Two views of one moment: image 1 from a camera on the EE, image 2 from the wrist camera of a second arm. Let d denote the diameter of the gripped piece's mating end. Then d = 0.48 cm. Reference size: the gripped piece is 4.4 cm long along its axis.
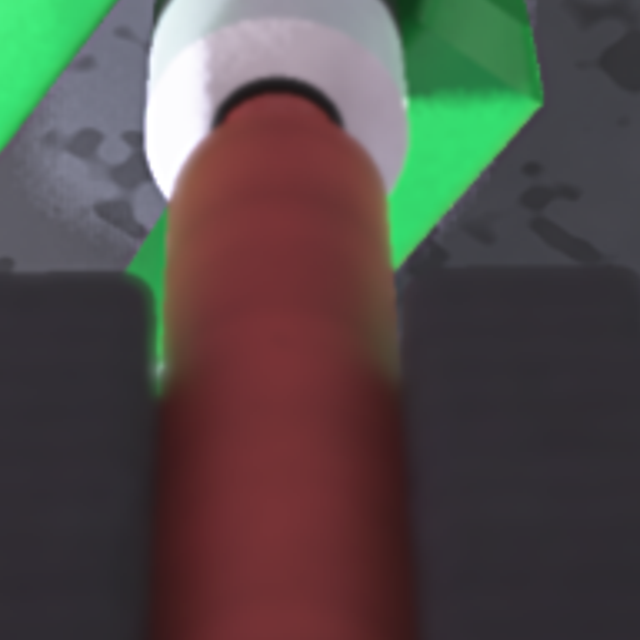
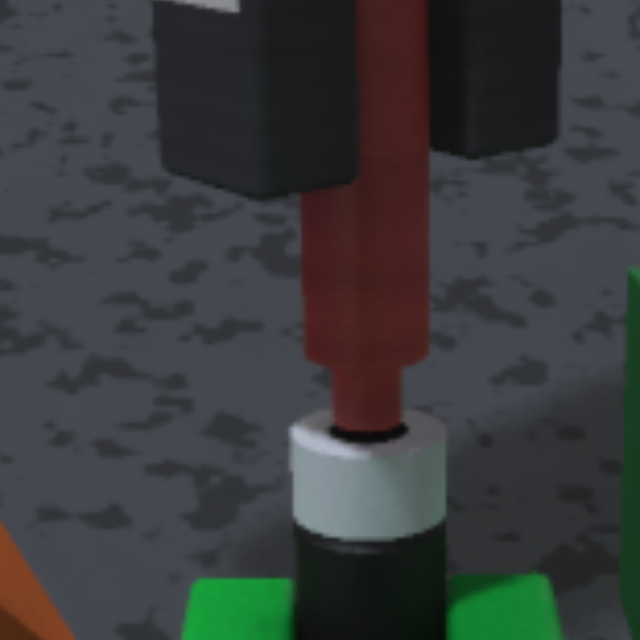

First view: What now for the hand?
It's lined up and straight, so guide it straight in.
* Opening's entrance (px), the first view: (277, 137)
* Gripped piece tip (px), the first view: (277, 145)
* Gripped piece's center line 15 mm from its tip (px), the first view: (280, 355)
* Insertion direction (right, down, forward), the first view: [-0.02, -0.57, 0.82]
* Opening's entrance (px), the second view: (368, 430)
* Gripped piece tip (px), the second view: (368, 420)
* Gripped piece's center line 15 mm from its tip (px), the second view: (364, 202)
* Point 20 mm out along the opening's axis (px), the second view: (363, 136)
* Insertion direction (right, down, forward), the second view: [0.02, 0.93, 0.37]
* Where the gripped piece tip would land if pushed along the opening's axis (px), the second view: (368, 430)
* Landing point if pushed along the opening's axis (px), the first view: (277, 137)
